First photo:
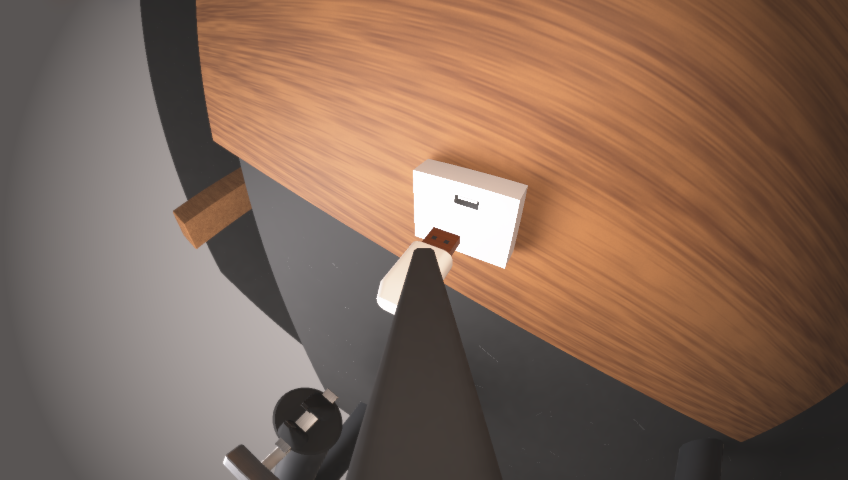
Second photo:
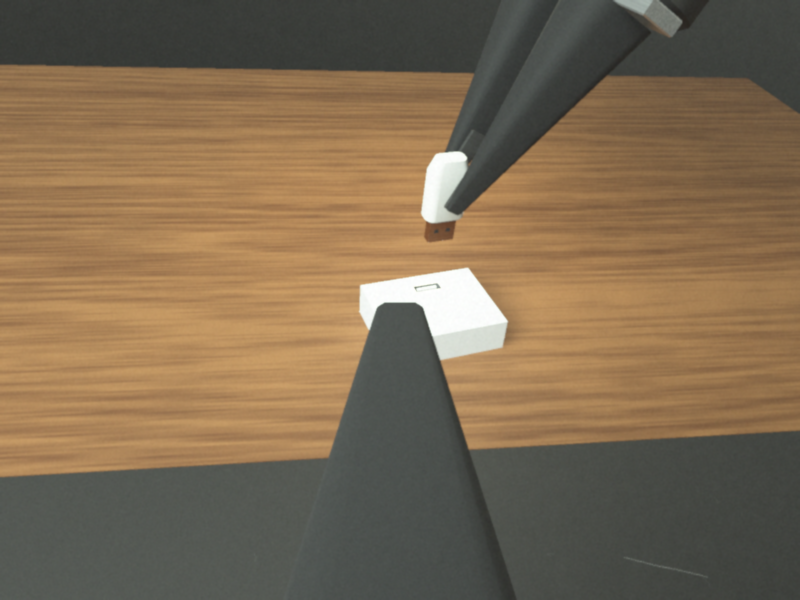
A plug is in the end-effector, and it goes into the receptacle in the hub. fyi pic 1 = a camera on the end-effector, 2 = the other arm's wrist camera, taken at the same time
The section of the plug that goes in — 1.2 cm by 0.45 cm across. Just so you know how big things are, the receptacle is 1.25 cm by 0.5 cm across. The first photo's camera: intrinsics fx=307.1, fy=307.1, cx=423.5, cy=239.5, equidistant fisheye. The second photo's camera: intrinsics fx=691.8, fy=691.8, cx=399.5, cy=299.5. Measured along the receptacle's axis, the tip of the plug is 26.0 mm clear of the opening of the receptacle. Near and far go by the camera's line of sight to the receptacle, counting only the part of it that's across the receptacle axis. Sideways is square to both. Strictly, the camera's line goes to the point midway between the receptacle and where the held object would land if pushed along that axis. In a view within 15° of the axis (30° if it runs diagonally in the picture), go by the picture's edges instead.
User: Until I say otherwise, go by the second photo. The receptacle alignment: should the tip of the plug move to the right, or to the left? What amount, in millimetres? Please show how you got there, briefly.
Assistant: Tip at (438, 238), receptacle at (427, 287)
Gap along the axis ≈ 26.0 mm
Pushed straight in, it lands at (433, 286)
Its miss has a component of 5.5 px to the right
Scale that way ≈ 2.2 px/mm
Offset = 5.5 / 2.2 = 2.5 mm
Answer: Left, 2.5 mm
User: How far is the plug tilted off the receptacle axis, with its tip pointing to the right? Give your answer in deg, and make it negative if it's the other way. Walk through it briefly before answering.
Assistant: Tip at (438, 238)
30 mm back along its center line: (447, 178)
If it were straight, that would be at (445, 175)
The difference has a component of 2.5 px to the right
At about 2.47 px/mm, that's 2.5 / 2.47 = 1.0 mm
Its rear end leans asin(1.0 / 30) = 2° that way, so its tip points to the left
Answer: -2
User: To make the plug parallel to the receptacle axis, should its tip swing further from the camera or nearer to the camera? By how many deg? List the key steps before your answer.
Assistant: Tip at (438, 238)
30 mm back along its center line: (447, 178)
If it were straight, that would be at (445, 175)
The difference has a component of 2.2 px nearer to the camera
At about 1.14 px/mm, that's 2.2 / 1.14 = 1.9 mm
Its rear end leans asin(1.9 / 30) = 4° that way, so its tip points further from the camera
Answer: Nearer, 4°
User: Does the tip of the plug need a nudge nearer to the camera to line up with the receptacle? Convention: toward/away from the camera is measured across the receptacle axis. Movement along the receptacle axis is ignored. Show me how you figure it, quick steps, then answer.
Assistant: The second photo: tip at (438, 238), receptacle at (427, 287)
The first photo: tip at (446, 234), receptacle at (466, 202)
Let g be the gap along the axis, d the offset away from the second photo's camera, and s the offset to the right in the second photo
s ≈ 2.5 mm
In the second photo it looks 21.7 mm out along the axis: 0.81 g + 0.59 d = 21.7
In the first photo it looks 15.1 mm out along the axis: 0.62 g - 0.78 d - 0.04 s = 15.1
Solving: g = 26.0 mm, d = 1.1 mm
Answer: Yes
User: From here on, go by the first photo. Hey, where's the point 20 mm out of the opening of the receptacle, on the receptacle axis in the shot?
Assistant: (447, 225)
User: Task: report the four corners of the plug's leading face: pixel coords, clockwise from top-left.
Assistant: (433, 226), (460, 235), (460, 243), (433, 234)
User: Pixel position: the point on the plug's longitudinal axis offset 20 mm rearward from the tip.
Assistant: (422, 268)
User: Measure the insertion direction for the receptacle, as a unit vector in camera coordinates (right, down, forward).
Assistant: [0.50, -0.57, 0.66]
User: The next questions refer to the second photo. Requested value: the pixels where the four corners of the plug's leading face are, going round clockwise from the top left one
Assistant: (423, 237), (449, 233), (453, 239), (427, 243)
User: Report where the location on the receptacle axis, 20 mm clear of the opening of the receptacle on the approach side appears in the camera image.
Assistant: (431, 250)
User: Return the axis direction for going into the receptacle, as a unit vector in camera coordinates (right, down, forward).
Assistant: [-0.06, 0.79, 0.61]
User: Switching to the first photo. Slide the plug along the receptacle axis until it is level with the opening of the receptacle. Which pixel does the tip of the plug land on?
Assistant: (471, 203)
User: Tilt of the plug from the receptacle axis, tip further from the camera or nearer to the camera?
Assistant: Nearer
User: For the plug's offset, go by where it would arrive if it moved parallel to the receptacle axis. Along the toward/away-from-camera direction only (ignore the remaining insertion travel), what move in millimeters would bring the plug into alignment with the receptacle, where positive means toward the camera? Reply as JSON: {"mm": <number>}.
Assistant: {"mm": -1.3}
